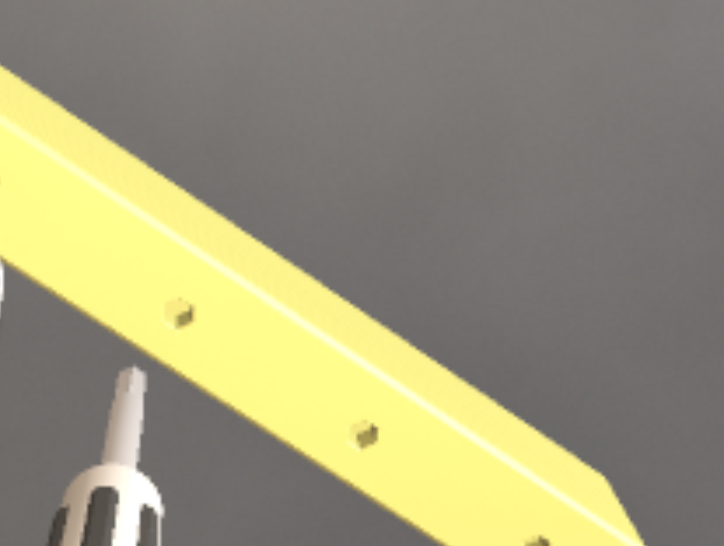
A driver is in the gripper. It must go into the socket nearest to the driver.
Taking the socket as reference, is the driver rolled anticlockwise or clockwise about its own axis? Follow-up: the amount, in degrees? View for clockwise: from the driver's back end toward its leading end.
Hard to tell from this view: probably between 7.0° clockwise and 23.0° anticlockwise. A closer look or another angle would help.
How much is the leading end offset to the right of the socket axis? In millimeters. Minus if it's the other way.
-6.7
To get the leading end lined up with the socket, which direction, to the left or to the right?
right
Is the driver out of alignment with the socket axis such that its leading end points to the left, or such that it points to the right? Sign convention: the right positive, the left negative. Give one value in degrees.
3.1
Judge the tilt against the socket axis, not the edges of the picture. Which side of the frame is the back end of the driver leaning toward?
Left
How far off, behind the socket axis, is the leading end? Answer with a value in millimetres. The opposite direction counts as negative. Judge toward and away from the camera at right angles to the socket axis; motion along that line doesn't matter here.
6.6
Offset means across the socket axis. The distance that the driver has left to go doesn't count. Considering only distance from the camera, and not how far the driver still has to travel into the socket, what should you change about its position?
Move it closer to the camera
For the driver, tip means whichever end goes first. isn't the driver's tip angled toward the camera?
no
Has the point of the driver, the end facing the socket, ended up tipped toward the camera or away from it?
Away from it
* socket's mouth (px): [178, 314]
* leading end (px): [132, 379]
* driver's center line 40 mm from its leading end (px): [112, 507]
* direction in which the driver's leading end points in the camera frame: [0.02, -0.30, 0.95]
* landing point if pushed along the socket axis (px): [131, 360]
